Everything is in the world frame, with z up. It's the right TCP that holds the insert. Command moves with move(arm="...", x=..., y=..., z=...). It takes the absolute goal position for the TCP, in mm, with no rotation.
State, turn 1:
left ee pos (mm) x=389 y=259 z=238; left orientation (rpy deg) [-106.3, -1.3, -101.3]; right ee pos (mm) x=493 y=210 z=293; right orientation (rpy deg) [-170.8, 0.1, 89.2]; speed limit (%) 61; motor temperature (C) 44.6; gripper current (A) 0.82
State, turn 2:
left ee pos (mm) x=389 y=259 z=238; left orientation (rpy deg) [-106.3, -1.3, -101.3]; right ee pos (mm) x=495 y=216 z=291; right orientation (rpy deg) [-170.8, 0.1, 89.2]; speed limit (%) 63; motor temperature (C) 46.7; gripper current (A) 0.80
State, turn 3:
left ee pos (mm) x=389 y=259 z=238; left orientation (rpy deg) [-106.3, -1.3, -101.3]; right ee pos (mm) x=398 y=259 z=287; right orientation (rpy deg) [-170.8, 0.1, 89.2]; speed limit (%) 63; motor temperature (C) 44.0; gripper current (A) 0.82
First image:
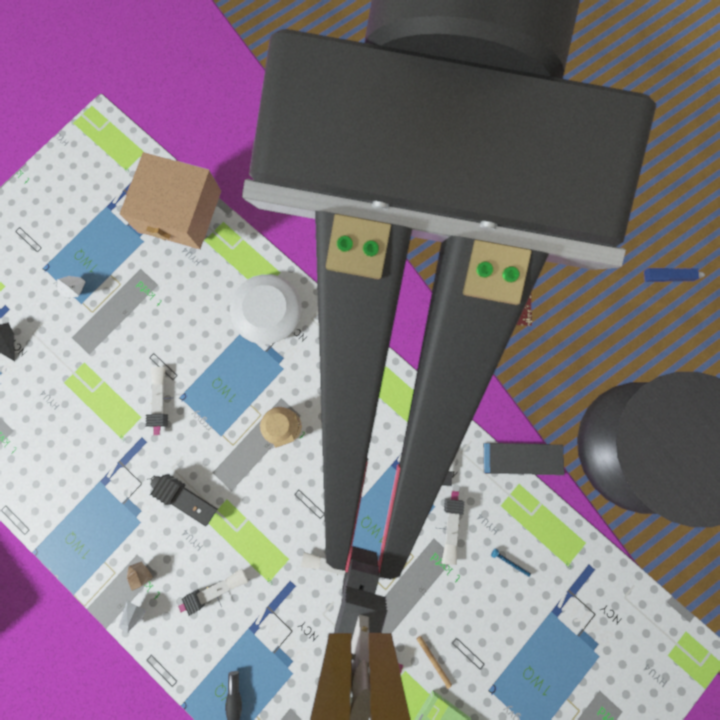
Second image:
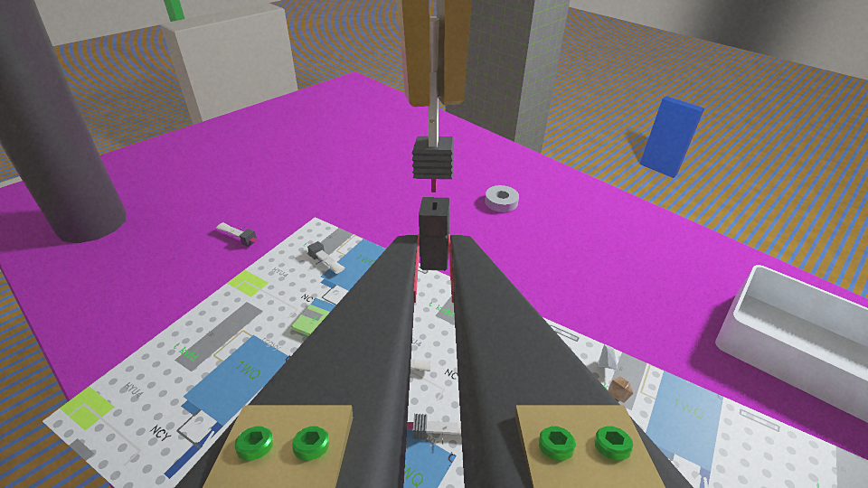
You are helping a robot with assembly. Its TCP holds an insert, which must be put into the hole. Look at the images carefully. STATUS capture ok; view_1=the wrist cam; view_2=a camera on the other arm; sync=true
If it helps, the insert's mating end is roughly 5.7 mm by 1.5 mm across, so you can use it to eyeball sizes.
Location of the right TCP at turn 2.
x=495 y=216 z=291
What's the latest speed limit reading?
63%
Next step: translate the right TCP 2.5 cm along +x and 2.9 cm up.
move(arm="right", x=423, y=259, z=316)
